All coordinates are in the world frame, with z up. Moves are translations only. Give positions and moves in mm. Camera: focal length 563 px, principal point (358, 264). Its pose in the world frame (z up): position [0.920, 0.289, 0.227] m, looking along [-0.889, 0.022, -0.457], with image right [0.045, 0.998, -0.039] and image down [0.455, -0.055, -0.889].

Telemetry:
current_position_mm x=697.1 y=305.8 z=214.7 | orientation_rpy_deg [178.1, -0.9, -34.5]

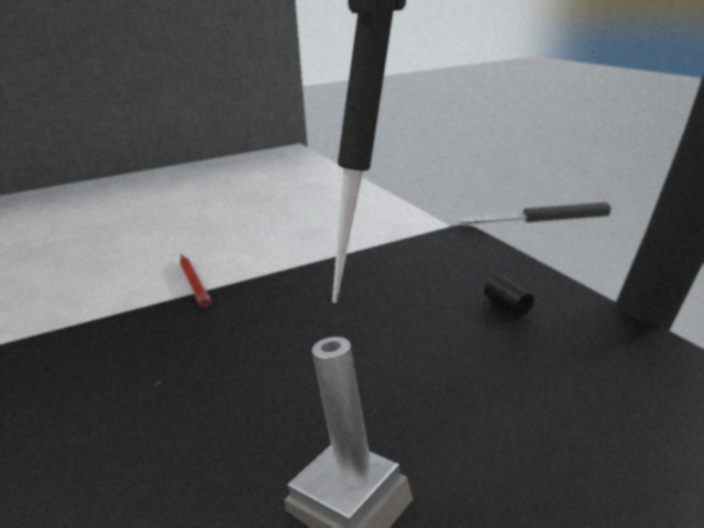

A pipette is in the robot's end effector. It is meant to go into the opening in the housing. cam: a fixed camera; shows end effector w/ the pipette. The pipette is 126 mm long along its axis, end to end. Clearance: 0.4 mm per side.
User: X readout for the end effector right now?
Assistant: 697.1
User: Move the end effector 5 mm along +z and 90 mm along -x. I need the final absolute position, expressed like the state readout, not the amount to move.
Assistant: x=607.1 y=305.8 z=219.7
